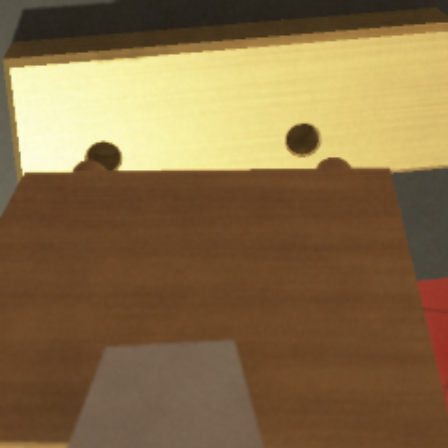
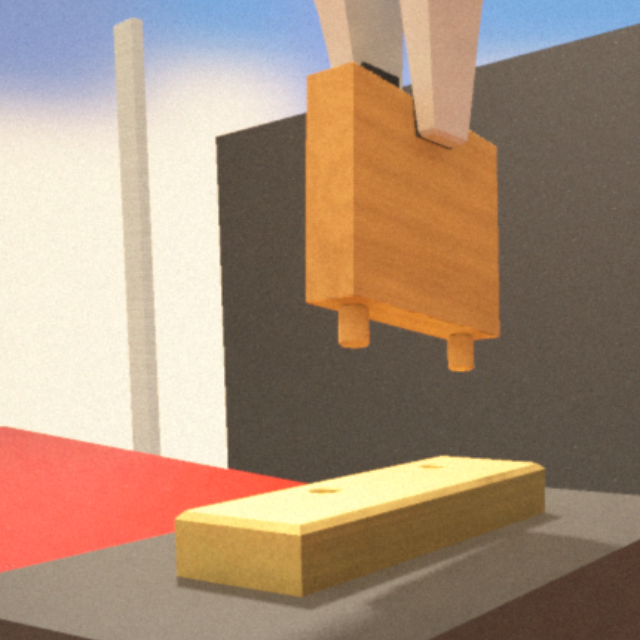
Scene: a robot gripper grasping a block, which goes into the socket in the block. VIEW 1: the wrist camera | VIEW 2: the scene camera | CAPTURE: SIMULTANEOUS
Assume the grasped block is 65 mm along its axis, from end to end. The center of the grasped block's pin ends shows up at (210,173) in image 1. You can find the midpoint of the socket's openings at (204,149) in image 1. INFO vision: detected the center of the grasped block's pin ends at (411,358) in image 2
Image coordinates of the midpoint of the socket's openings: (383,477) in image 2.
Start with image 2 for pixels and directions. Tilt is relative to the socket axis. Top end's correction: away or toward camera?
toward
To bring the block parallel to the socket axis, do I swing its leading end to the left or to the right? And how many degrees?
right, 1 deg
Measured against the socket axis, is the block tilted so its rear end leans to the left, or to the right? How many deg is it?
right, 1 deg
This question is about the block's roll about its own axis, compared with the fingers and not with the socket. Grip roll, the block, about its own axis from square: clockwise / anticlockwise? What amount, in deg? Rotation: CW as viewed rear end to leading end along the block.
0 deg
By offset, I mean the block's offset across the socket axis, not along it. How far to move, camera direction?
5.2 mm away from the camera.
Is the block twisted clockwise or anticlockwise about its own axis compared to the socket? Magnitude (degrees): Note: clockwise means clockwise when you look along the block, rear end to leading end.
0 deg
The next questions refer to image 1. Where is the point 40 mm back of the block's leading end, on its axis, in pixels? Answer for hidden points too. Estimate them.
(188,330)
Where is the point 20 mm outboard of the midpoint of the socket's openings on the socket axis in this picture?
(211,190)
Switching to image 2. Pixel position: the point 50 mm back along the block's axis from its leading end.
(410,169)
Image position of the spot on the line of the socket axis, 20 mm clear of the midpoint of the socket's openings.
(381,401)
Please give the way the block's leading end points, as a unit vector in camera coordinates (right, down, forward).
[0.02, 0.99, -0.10]
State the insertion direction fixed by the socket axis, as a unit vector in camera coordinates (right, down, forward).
[0.01, 1.00, 0.10]
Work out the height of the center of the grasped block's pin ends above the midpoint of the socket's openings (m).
0.0313 m
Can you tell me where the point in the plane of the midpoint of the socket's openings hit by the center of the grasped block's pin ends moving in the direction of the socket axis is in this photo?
(414,479)
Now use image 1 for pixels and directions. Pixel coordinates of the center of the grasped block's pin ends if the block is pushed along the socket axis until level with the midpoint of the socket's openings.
(199,110)
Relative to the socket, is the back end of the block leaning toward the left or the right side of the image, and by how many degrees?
Toward the left side, 10 degrees
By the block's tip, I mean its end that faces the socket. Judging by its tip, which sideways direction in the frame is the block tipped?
Right
